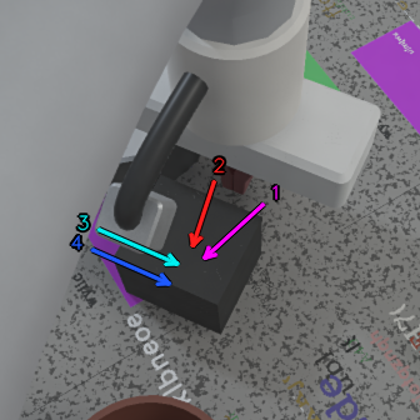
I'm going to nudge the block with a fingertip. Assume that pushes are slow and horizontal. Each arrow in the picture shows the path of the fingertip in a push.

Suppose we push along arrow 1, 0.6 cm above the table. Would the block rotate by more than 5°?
No
